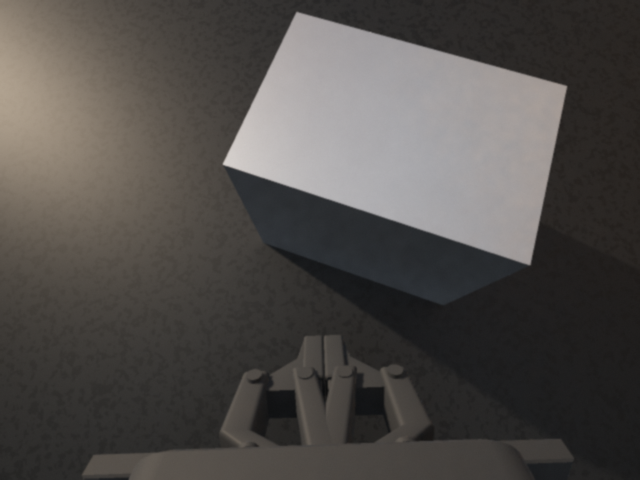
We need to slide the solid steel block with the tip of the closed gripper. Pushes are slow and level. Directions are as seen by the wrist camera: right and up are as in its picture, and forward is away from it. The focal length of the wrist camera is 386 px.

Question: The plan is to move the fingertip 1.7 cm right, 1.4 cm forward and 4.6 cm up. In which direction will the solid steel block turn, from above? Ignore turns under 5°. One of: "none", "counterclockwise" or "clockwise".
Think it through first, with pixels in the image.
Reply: The push goes from [323, 350] to [366, 222].
In the image, it goes mostly up.
The center of mass is at [381, 181]. Projected to the push's height, it's at [379, 187].
The push's line passes through the center of mass.
Pushing up, through the center of mass, slides it with almost no turn.
Answer: none

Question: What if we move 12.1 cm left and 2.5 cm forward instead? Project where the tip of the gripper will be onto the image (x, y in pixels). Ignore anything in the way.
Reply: [35, 333]

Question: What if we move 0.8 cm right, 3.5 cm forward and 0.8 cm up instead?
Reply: [340, 311]

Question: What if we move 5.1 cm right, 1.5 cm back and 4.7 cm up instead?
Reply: [485, 216]

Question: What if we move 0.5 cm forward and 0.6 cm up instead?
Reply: [323, 329]

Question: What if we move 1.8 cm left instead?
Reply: [272, 350]
